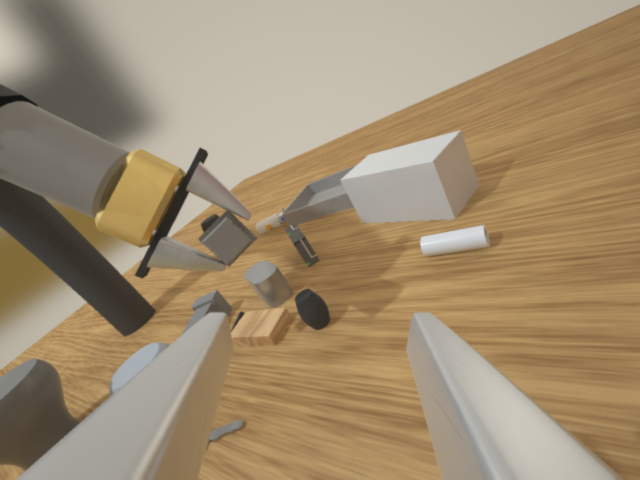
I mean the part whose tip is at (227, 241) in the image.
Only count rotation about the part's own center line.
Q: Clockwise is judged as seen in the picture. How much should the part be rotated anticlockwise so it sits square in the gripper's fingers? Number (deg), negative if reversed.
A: +18

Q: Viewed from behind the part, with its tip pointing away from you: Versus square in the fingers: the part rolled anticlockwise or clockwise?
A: anticlockwise

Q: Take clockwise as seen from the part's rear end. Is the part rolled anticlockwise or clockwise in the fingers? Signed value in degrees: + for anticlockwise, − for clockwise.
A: +18
